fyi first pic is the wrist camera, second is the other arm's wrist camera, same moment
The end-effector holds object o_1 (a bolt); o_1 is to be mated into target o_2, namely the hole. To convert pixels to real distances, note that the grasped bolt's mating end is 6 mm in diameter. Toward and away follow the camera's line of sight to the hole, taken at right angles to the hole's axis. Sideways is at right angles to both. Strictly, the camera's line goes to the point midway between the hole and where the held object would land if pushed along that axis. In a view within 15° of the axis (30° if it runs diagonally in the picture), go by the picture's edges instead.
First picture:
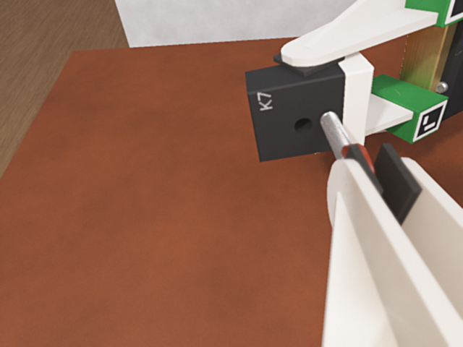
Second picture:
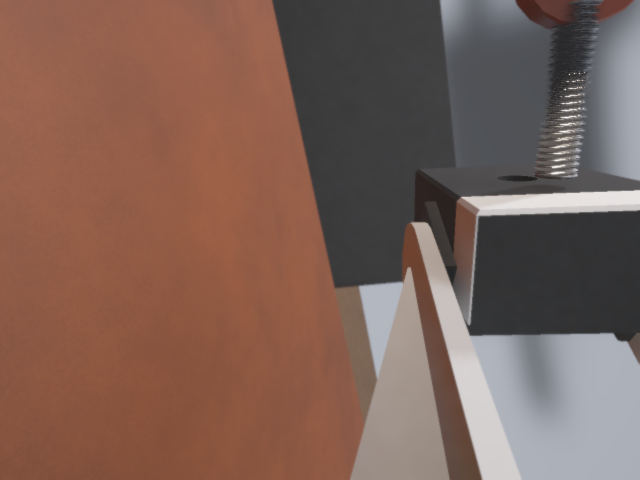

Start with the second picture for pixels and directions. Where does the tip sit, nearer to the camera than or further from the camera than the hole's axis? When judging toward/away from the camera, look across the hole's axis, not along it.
Nearer

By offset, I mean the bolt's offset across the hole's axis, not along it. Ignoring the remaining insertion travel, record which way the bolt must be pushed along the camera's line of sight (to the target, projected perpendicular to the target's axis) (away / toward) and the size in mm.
Away, 6.9 mm

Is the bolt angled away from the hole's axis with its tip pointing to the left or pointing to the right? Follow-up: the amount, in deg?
0°
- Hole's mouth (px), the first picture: (303, 125)
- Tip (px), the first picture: (328, 119)
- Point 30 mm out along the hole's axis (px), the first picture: (323, 184)
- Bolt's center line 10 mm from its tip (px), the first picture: (336, 135)
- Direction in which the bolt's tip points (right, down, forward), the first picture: [0.00, -0.67, 0.74]
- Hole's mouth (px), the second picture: (516, 178)
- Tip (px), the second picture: (555, 176)
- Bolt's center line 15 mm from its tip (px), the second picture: (569, 70)
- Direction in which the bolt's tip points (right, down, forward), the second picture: [0.05, 0.95, 0.30]
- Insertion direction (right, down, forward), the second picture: [0.05, 0.95, 0.30]
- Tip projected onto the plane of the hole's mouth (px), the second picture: (553, 186)
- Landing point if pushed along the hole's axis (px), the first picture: (327, 116)
